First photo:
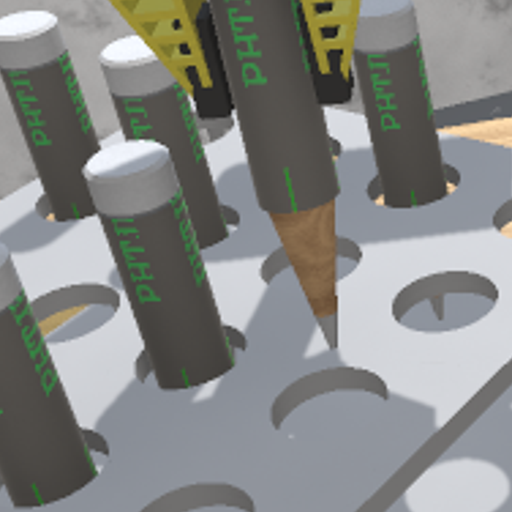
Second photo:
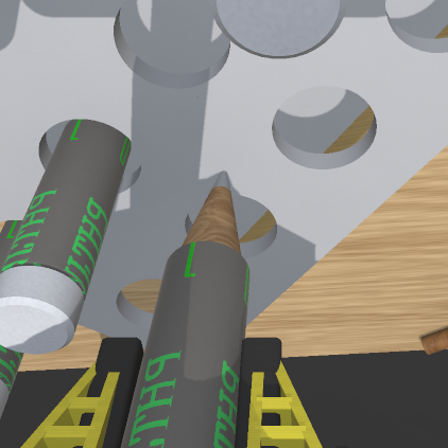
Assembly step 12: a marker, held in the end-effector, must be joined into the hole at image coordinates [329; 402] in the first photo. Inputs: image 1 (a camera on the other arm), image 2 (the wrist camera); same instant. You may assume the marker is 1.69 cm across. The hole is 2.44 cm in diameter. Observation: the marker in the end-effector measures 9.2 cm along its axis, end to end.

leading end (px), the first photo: [333, 347]
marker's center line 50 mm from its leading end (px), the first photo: [284, 132]
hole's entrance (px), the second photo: [231, 228]
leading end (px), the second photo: [224, 173]
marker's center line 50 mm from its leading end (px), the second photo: [199, 326]
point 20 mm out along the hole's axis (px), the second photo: [225, 287]
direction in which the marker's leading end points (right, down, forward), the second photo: [0.00, -0.53, 0.85]
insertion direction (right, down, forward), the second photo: [0.00, -0.63, 0.78]
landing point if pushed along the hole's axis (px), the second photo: [224, 173]
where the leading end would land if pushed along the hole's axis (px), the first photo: [333, 348]
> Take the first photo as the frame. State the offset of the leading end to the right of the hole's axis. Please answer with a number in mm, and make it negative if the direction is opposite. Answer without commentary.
+3.8
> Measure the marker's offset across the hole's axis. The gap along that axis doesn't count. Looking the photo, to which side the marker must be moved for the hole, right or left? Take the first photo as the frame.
Left
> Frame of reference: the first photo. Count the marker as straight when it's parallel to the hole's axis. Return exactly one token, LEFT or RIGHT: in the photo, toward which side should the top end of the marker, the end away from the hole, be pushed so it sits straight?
LEFT
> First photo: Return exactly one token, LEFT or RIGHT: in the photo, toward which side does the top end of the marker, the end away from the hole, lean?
RIGHT
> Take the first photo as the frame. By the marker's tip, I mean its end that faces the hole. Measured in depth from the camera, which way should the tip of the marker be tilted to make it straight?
Away from the camera
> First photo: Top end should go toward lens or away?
toward
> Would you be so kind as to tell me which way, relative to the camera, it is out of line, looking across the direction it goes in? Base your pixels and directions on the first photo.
Away from the camera
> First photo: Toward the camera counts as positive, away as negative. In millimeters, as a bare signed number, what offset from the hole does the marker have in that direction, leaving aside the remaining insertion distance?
-18.9
